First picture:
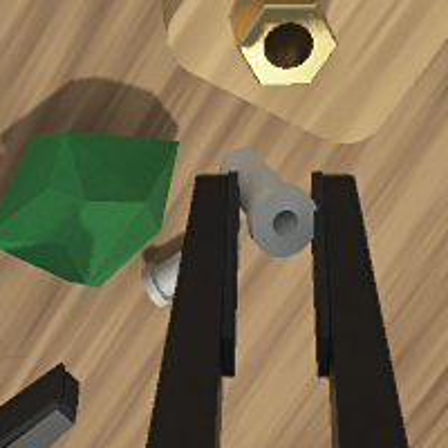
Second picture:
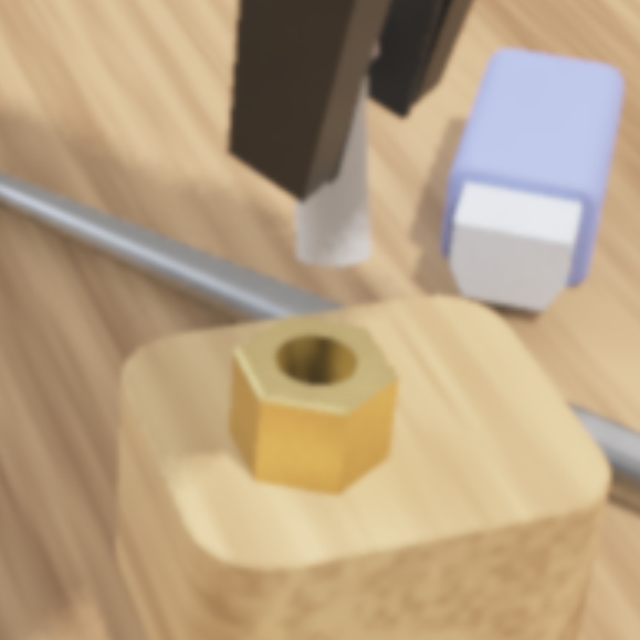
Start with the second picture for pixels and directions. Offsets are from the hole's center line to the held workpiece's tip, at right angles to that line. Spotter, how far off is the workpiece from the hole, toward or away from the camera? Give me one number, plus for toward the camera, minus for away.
+12.3 mm
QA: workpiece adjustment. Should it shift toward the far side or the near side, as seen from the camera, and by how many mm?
Far side, 12.3 mm
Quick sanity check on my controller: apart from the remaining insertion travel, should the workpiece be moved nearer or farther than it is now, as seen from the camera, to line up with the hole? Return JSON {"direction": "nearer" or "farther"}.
{"direction": "farther"}
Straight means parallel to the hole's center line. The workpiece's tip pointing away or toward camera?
toward
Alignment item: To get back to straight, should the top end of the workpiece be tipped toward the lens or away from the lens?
The top end should be tipped 15.7° toward the lens.
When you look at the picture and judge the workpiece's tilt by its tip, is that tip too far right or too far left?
The tip is too far right.
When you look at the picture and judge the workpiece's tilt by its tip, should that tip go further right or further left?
The tip should go further left.
